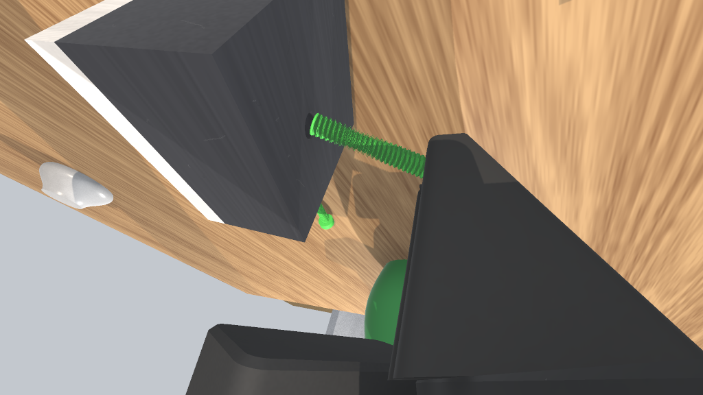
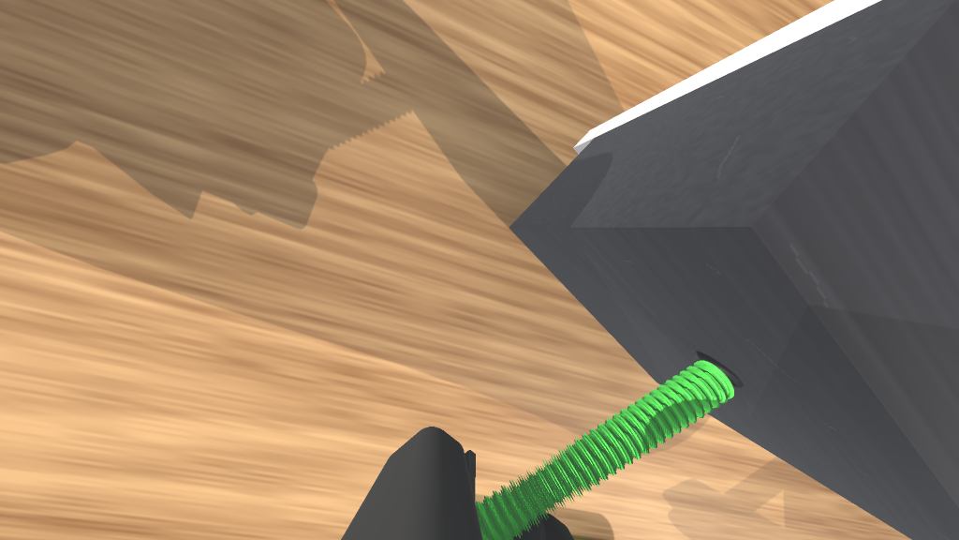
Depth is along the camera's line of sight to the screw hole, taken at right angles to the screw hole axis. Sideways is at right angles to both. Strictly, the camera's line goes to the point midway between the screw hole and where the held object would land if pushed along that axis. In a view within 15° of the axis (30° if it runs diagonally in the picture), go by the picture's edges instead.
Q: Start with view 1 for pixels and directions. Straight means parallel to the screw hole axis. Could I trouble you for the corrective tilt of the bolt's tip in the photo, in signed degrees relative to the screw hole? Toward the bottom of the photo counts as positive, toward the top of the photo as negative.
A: +13.8°

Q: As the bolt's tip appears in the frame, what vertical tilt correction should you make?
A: Tip tilted down

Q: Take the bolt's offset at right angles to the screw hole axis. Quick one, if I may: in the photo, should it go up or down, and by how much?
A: Down, 0.6 mm

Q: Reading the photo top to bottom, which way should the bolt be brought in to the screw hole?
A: Toward the bottom

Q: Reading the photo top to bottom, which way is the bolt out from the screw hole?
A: Toward the top

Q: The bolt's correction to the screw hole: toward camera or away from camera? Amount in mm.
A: Away from camera, 0.6 mm.

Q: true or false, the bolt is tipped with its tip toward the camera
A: true

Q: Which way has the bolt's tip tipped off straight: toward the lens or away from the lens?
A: Toward the lens, by 12.4°.

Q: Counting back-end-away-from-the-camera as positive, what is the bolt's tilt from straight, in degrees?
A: 12.4 degrees
